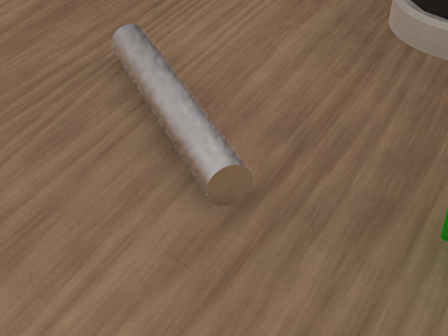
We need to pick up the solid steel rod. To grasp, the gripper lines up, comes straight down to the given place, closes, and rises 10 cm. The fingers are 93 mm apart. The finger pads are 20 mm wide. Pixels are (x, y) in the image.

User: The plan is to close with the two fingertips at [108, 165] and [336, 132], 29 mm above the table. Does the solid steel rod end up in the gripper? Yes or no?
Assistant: No
